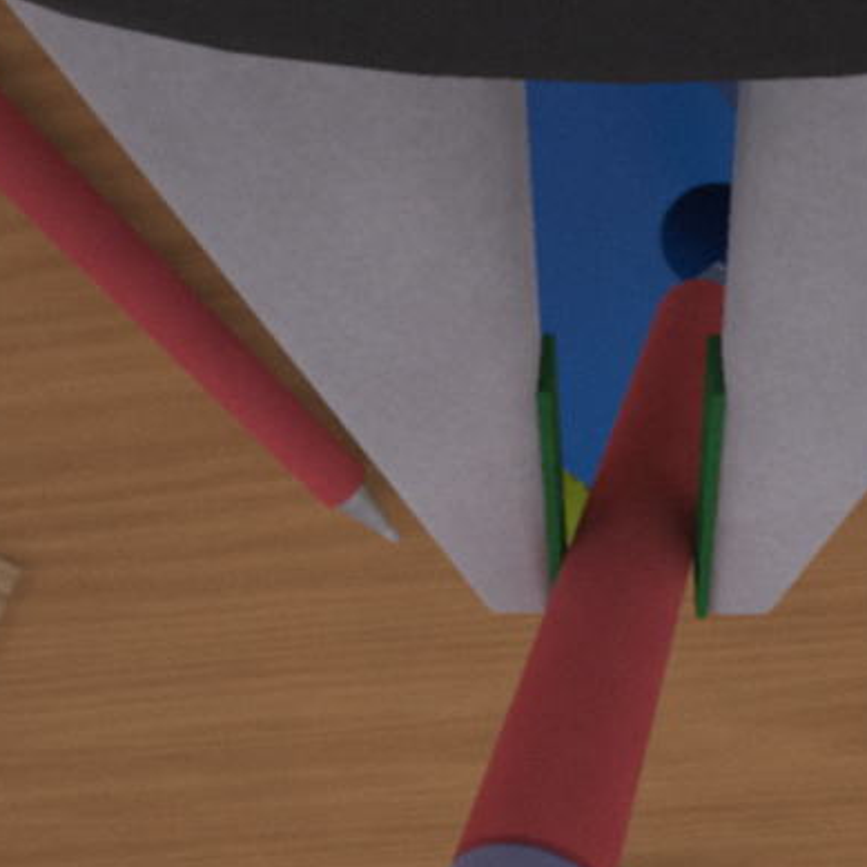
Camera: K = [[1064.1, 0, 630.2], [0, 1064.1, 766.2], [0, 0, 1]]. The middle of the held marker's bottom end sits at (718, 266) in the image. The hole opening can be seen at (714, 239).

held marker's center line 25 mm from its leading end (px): (693, 348)
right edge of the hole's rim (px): (767, 231)
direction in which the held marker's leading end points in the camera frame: [0.18, -0.73, 0.66]
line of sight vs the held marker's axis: 24°

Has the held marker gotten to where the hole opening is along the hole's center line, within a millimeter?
no
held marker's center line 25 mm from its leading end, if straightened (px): (727, 367)

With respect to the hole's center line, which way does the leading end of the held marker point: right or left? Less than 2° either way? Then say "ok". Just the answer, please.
right

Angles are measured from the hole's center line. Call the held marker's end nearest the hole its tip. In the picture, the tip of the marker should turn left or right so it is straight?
left

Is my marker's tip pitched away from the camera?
Yes.

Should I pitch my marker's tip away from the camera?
No.
